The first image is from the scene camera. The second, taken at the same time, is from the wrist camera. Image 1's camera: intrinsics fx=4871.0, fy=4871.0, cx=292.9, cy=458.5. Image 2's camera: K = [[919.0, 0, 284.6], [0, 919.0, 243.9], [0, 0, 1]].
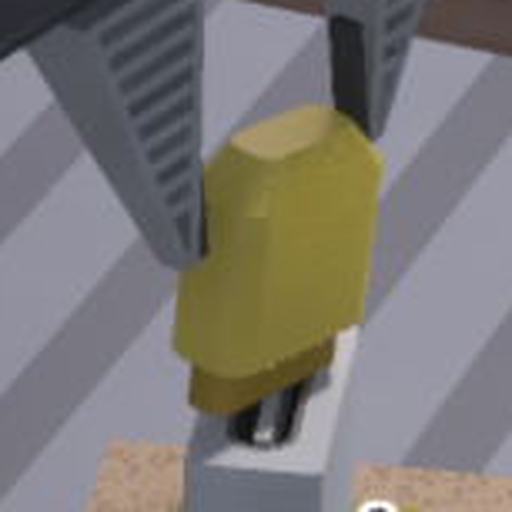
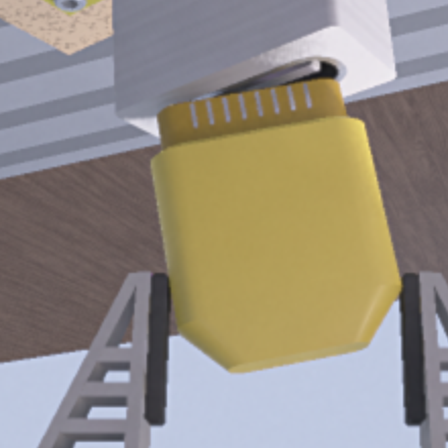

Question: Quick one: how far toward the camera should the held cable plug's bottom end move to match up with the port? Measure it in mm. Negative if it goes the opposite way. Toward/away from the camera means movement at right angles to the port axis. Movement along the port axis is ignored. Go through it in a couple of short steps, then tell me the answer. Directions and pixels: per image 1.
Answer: Image 1: leading end at (261, 380), port at (273, 392)
Image 2: leading end at (248, 101), port at (253, 95)
Let g be the gap along the axis, d the offset away from image 1's camera, and s the offset to the right in image 1
s ≈ -1.6 mm
In image 1 it looks 1.4 mm out along the axis: 0.84 g + 0.54 d = 1.4
In image 2 it looks 0.7 mm out along the axis: 0.89 g - 0.29 d + 0.35 s = 0.7
Solving: g = 1.5 mm, d = 0.3 mm
Final answer: 0.3
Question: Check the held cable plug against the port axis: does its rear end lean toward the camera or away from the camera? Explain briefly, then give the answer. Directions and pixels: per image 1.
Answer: If it were straight, the held cable plug would be seen about 58° from end-on
It's seen about 61° from end-on
Its rear end leans 61 - 58 = 3° away from the camera, so its leading end points toward the camera
Final answer: away
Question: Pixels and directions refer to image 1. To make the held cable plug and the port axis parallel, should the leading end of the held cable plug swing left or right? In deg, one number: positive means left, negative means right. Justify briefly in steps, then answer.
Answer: Leading end at (261, 380)
30 mm back along its center line: (286, 174)
If it were straight, that would be at (264, 179)
The difference has a component of 21.7 px right
At about 7.93 px/mm, that's 21.7 / 7.93 = 2.7 mm
Its rear end leans asin(2.7 / 30) = 5° that way, so its leading end points left
Final answer: -5
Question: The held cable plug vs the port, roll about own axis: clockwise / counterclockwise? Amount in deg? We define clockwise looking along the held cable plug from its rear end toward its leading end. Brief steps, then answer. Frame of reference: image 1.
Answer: Across its leading end, its midline runs from (241, 370) to (281, 390)
Matched to the port, that would run from (235, 376) to (287, 385)
So it's rolled about 32° clockwise
Final answer: 32 degrees clockwise
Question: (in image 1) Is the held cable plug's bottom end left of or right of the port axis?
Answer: left
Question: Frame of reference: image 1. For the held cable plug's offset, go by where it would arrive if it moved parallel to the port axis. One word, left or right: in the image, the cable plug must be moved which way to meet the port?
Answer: right
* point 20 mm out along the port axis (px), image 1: (275, 259)
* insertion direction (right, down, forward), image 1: [-0.02, 0.83, 0.55]
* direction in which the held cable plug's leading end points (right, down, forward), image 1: [-0.11, 0.86, 0.50]
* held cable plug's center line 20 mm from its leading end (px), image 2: (275, 238)
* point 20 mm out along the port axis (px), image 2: (264, 231)
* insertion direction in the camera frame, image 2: [-0.09, -0.95, 0.31]
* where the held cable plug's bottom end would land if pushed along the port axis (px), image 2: (247, 91)
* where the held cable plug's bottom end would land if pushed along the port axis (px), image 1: (261, 390)
